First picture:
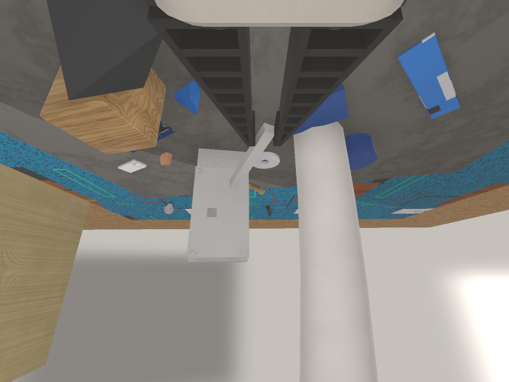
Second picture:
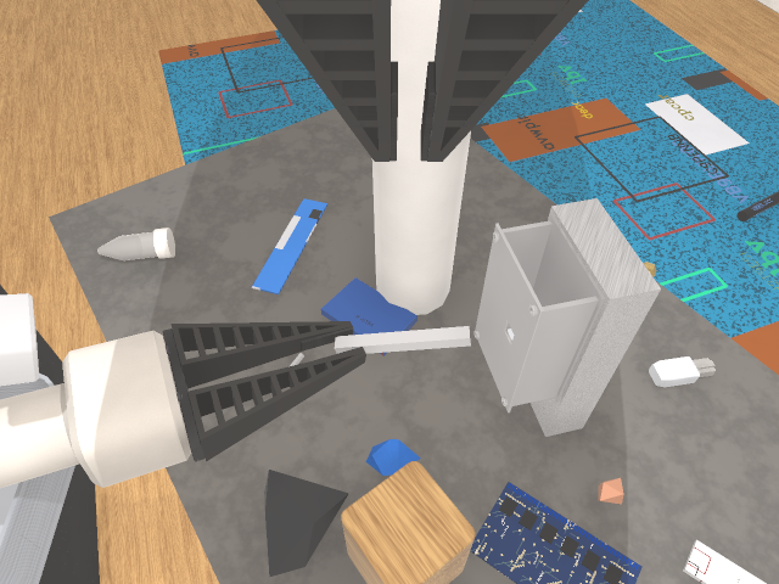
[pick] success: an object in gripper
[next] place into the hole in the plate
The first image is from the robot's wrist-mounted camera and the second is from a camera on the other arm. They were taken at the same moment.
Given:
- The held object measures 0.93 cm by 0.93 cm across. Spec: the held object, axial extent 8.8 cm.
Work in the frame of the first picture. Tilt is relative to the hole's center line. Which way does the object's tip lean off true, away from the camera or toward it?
Toward
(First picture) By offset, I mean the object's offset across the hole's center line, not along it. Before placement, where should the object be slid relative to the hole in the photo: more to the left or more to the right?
It should be slid more to the left.
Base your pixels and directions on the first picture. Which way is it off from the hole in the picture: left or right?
Right
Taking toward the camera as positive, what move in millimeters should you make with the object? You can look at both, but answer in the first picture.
29.8 mm
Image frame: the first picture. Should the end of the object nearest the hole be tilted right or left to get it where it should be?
right
